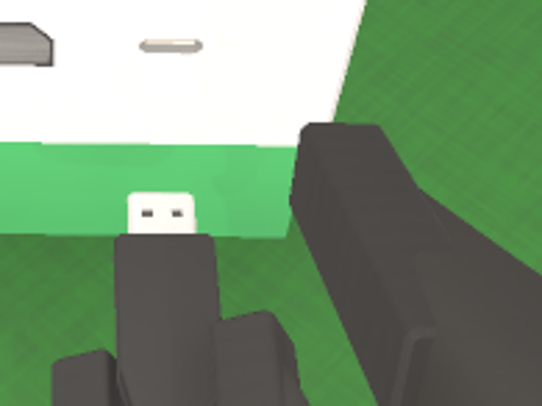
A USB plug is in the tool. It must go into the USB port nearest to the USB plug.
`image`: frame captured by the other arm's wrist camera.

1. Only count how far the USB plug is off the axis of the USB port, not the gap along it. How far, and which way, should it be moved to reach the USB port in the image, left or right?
2.7 mm right
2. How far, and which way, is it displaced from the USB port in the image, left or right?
2.7 mm left
